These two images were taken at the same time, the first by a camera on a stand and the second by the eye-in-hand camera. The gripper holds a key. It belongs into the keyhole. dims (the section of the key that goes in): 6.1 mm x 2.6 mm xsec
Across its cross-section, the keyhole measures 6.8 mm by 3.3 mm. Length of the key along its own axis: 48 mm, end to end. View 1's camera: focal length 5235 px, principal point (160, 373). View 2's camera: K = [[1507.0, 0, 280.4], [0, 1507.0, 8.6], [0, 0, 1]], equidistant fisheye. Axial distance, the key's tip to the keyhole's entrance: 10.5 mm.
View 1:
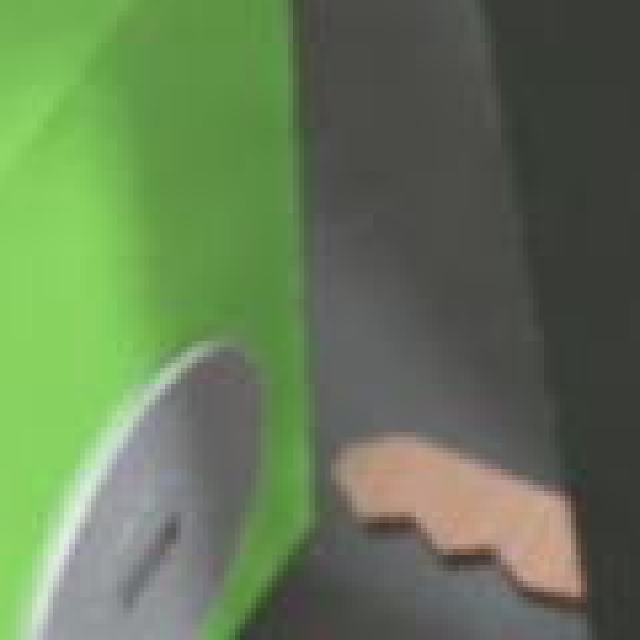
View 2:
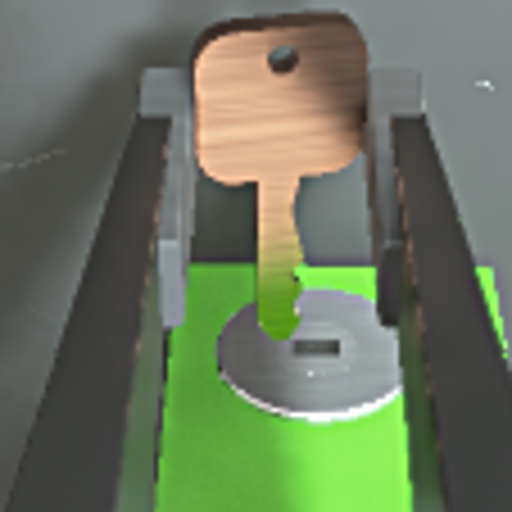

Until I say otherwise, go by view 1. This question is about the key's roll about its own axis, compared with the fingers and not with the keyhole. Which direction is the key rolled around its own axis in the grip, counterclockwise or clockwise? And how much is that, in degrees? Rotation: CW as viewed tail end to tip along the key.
11.7° counterclockwise
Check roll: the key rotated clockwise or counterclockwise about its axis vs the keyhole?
Counterclockwise
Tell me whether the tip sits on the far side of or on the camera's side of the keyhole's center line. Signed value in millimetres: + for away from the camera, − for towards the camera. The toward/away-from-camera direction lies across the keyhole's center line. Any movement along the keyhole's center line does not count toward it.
-5.2
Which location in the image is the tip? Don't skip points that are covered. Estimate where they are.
(341, 469)
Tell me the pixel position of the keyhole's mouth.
(149, 564)
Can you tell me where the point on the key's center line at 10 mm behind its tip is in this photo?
(493, 531)
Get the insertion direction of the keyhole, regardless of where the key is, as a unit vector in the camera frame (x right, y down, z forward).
[-0.86, -0.36, 0.35]
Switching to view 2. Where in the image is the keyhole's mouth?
(316, 347)
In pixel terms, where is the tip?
(279, 334)
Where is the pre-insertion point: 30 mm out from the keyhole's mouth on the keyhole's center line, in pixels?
(322, 175)
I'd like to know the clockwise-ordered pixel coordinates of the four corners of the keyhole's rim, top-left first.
(292, 340), (339, 340), (340, 355), (292, 355)
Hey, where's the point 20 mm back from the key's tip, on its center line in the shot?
(279, 213)
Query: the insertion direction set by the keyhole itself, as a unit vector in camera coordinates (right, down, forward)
[-0.01, 0.89, 0.46]
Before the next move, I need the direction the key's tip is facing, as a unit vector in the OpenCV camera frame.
[0.00, 0.89, 0.46]
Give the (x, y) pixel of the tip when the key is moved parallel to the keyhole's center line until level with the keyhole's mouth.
(278, 392)
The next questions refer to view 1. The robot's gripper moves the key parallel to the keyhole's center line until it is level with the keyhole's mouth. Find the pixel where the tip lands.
(186, 404)
